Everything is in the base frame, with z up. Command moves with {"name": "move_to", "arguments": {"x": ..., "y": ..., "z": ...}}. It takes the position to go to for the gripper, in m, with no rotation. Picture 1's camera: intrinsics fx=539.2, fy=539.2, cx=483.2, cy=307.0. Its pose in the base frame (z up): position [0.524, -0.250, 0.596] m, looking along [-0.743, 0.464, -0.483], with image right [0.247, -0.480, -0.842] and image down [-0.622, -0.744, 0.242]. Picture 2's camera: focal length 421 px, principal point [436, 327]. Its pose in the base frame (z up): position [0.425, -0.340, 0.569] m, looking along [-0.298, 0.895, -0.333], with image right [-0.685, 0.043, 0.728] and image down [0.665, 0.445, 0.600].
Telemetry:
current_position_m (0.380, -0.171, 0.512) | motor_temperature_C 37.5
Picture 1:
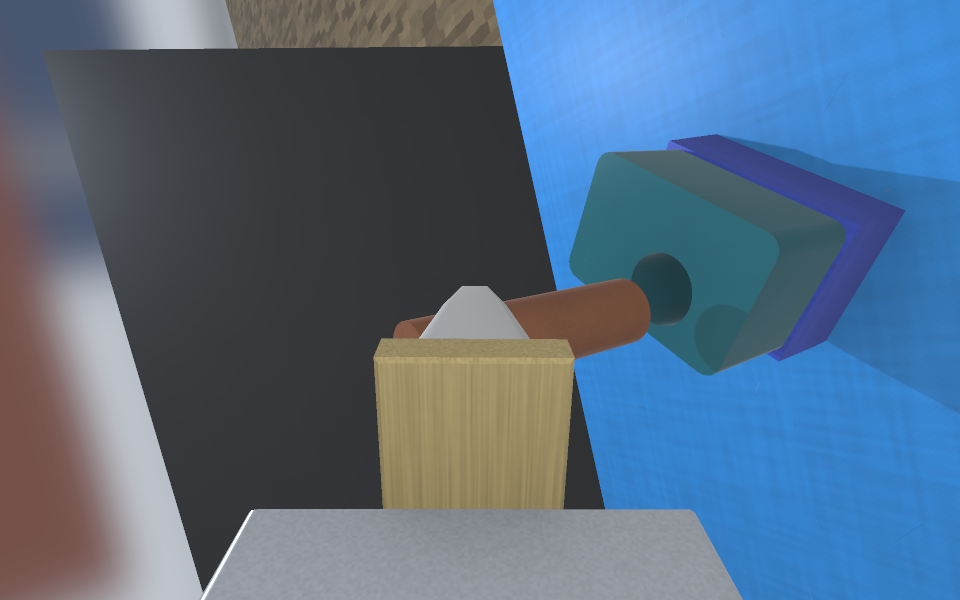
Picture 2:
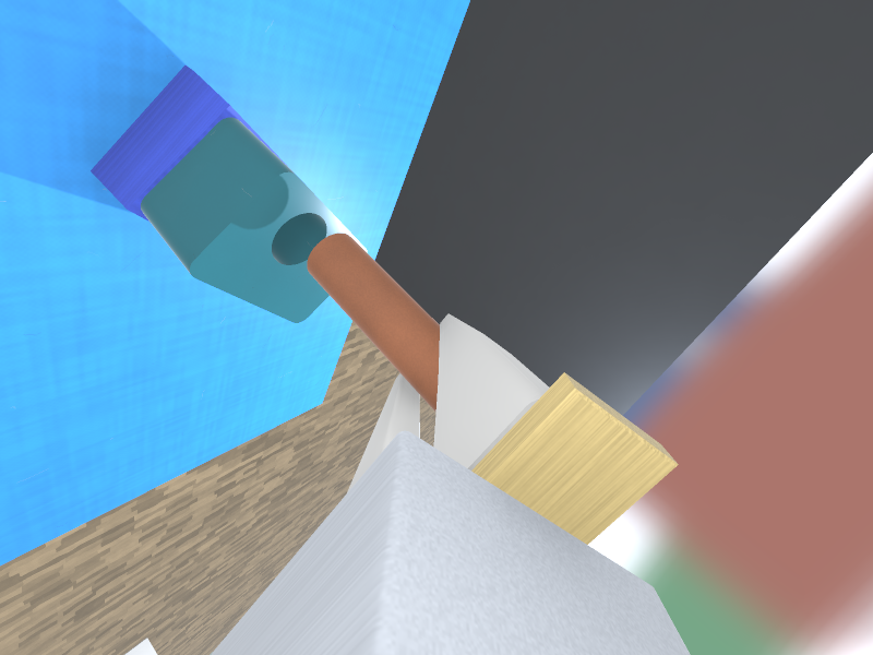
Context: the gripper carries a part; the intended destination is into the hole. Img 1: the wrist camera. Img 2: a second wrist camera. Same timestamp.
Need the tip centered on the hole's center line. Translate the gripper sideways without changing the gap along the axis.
{"name": "move_to", "arguments": {"x": 0.385, "y": -0.168, "z": 0.512}}
